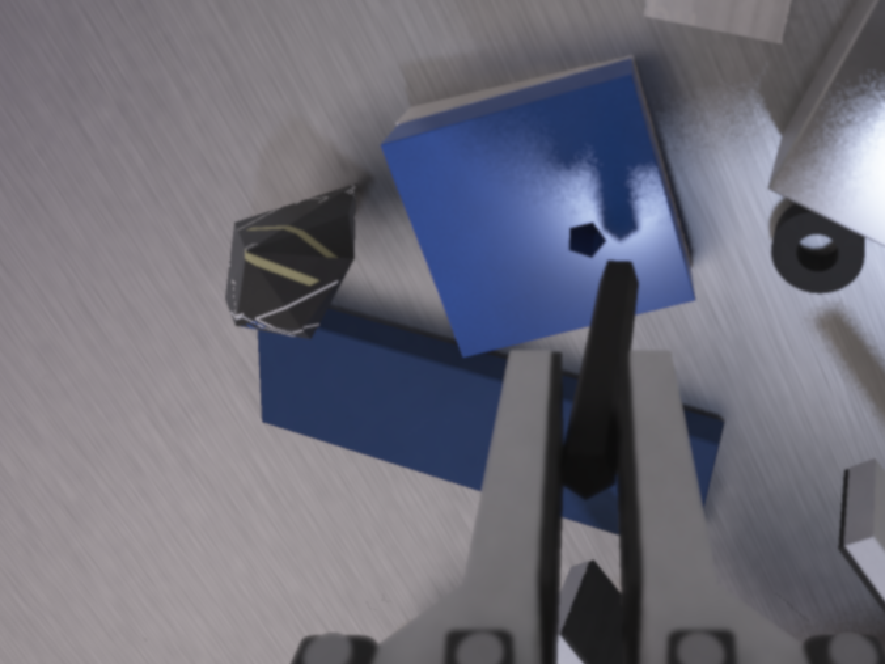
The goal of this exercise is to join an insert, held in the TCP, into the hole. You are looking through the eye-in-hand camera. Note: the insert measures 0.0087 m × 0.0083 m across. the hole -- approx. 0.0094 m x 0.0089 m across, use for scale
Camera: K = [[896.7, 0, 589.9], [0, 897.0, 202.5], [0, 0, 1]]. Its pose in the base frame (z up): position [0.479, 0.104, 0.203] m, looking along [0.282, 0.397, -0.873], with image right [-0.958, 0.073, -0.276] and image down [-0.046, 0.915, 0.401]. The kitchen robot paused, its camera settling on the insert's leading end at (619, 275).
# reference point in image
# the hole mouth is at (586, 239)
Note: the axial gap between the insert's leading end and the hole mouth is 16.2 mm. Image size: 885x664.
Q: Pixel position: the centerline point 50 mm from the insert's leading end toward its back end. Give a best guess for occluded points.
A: (598, 399)
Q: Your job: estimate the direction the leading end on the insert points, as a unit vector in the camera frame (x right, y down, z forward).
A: [0.10, -0.34, 0.94]
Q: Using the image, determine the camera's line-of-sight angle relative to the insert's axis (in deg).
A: 25°
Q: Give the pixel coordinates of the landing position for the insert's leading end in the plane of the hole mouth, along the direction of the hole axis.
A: (620, 246)
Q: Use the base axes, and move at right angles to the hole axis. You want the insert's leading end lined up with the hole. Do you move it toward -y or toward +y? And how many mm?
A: -y, 2.1 mm
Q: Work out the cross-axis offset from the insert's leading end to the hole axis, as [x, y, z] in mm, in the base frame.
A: [7.7, -2.1, 1.8]
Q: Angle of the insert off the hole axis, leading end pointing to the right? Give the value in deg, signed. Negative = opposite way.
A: 3
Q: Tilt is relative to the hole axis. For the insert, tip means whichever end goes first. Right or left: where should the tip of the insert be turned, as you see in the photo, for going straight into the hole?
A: left
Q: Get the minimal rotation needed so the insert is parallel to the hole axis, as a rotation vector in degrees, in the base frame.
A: [-1, -3, 0]
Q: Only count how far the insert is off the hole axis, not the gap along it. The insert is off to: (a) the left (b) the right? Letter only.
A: b
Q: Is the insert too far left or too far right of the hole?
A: right
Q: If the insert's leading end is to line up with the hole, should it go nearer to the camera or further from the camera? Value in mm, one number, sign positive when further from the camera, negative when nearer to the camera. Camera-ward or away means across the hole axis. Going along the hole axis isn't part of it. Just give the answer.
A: -1.1
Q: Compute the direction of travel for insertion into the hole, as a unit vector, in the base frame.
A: [0.24, 0.05, -0.97]
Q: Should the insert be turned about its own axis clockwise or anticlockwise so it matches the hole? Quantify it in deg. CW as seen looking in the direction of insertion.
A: anticlockwise, 17°
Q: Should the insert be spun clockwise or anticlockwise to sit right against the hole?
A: anticlockwise
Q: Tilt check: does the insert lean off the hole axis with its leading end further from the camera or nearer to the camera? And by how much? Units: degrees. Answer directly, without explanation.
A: further, 1°
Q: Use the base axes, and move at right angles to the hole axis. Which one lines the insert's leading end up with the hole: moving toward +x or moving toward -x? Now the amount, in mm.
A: +x, 7.7 mm
